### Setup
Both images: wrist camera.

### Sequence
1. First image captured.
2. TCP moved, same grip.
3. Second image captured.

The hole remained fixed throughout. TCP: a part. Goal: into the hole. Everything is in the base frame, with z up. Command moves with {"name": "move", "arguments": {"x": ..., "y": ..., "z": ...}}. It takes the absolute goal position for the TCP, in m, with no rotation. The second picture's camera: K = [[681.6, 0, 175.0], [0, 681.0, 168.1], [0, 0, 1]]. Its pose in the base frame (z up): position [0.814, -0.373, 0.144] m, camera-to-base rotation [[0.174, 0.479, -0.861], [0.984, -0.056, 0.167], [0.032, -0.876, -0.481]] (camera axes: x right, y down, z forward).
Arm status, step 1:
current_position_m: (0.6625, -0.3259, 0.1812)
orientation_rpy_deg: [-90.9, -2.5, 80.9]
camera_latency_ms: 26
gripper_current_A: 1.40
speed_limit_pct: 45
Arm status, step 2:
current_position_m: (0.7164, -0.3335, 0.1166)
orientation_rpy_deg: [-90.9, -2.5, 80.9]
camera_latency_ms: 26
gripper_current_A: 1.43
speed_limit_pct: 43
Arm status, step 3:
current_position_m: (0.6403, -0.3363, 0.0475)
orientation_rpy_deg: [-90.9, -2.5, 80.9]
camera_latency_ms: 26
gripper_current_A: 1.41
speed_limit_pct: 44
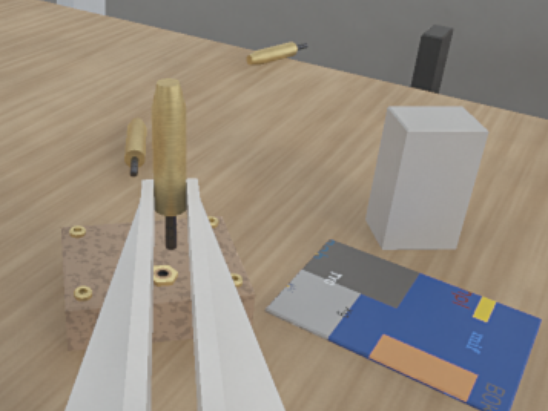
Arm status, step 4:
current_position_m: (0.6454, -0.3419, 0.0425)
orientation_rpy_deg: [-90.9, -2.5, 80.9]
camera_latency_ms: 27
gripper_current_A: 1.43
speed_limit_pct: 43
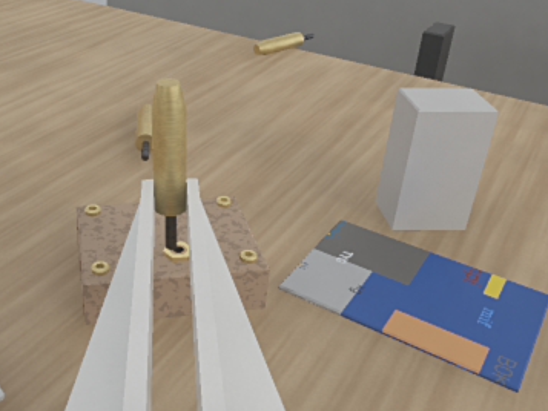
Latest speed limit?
43%
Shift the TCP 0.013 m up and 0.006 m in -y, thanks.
{"name": "move", "arguments": {"x": 0.6454, "y": -0.3479, "z": 0.0555}}
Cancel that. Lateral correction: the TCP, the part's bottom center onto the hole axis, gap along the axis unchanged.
{"name": "move", "arguments": {"x": 0.6363, "y": -0.3379, "z": 0.0425}}
